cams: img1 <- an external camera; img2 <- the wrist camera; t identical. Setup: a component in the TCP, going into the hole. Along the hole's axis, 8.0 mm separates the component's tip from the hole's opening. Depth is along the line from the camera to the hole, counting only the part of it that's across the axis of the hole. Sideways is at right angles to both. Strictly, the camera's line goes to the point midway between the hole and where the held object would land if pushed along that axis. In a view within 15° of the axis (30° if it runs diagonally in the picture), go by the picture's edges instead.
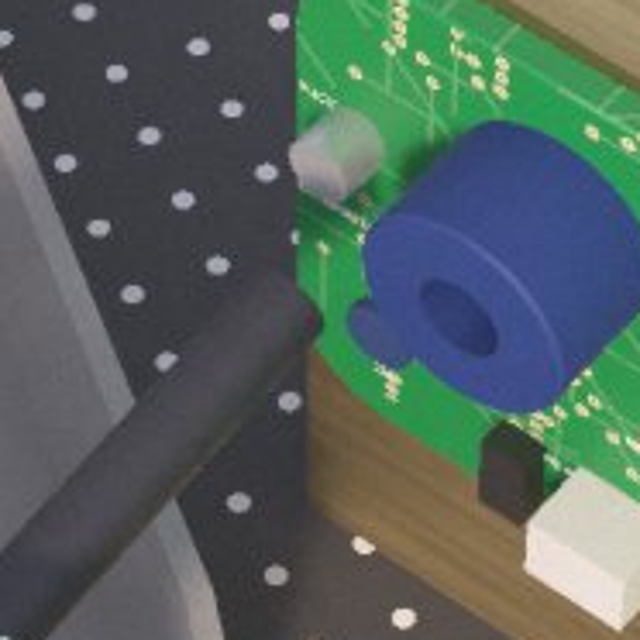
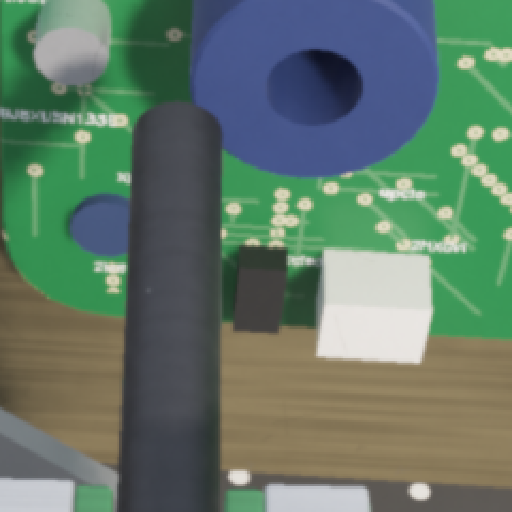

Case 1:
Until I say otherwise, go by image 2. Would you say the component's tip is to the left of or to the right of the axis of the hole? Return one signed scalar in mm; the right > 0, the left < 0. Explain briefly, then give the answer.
Tip at [177, 134], hole at [314, 88]
Gap along the axis ≈ 8.0 mm
Pushed straight in, it lands at [180, 70]
Its miss has a component of 133.7 px to the left
Scale that way ≈ 11.96 px/mm
Offset = 133.7 / 11.96 = 11.2 mm
Answer: -11.2

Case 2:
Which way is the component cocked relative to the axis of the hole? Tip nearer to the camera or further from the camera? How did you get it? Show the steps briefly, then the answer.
Tip at [177, 134]
30 mm back along its center line: [170, 432]
If it were straight, that would be at [163, 414]
The difference has a component of 19.4 px further from the camera
At about 9.02 px/mm, that's 19.4 / 9.02 = 2.2 mm
Its rear end leans asin(2.2 / 30) = 4° that way, so its tip points nearer to the camera
Answer: nearer

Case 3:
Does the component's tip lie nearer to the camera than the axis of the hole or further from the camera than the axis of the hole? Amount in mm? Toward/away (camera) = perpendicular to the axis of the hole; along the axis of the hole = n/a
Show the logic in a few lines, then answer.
Image 2: tip at [177, 134], hole at [314, 88]
Image 1: tip at [289, 302], hole at [458, 318]
Let g be the gap along the axis, d the offset away from image 2's camera, and s the offset to the right in image 2
s ≈ -11.2 mm
In image 2 it looks 3.3 mm out along the axis: 0.64 g + 0.77 d + 0.04 s = 3.3
In image 1 it looks 8.8 mm out along the axis: 0.87 g + 0.44 d - 0.23 s = 8.8
Solving: g = 8.1 mm, d = -1.9 mm
Answer: 1.9 mm nearer
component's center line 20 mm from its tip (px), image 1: [136, 471]
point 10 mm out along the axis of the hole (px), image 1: [382, 395]
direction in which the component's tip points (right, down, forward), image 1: [0.60, -0.66, 0.45]
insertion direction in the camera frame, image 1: [0.62, -0.61, 0.50]
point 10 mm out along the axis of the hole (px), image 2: [314, 169]
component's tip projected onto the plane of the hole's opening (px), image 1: [350, 242]
